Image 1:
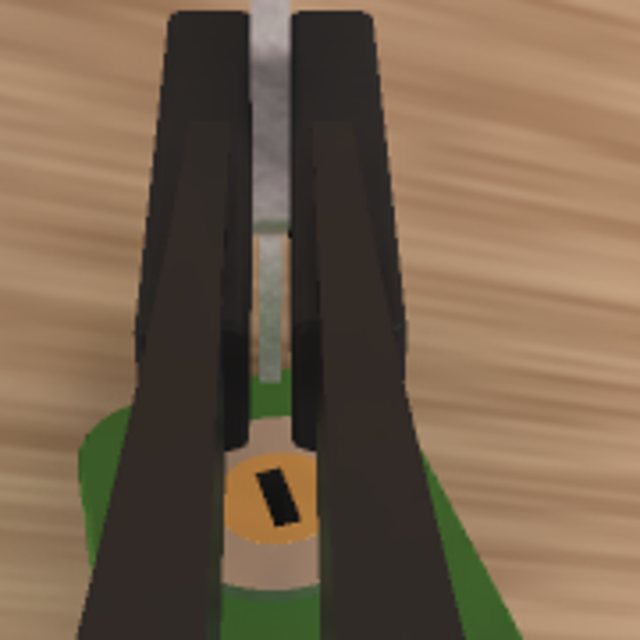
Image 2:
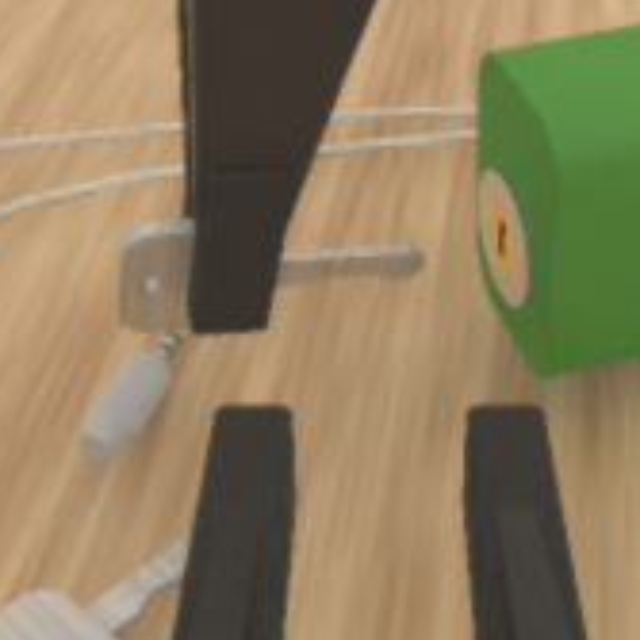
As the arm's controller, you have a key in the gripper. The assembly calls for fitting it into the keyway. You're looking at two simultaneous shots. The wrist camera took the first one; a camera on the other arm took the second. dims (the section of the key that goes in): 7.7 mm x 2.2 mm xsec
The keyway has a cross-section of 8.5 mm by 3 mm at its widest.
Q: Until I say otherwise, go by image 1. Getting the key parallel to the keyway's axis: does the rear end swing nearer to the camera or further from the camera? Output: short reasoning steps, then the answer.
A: Tip at [270, 373]
30 mm back along its center line: [270, 151]
If it were straight, that would be at [253, 124]
The difference has a component of 24.3 px nearer to the camera
At about 5.12 px/mm, that's 24.3 / 5.12 = 4.7 mm
Its rear end leans asin(4.7 / 30) = 9° that way, so its tip points further from the camera
Answer: further
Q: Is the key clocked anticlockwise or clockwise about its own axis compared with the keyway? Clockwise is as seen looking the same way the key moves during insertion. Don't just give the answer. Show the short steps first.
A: Across its tip, its midline runs from [260, 373] to [281, 373]
Matched to the keyway, that would run from [260, 375] to [280, 371]
So it's rolled about 16° clockwise
Answer: clockwise
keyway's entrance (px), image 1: [278, 497]
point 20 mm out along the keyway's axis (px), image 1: [267, 344]
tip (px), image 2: [423, 261]
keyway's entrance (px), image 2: [502, 238]
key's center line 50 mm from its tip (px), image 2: [146, 279]
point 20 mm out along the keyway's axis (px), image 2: [397, 261]
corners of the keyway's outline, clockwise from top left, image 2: [499, 215], [505, 224], [504, 262], [499, 253]
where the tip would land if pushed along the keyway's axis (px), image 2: [500, 245]
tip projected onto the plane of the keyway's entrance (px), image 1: [278, 484]
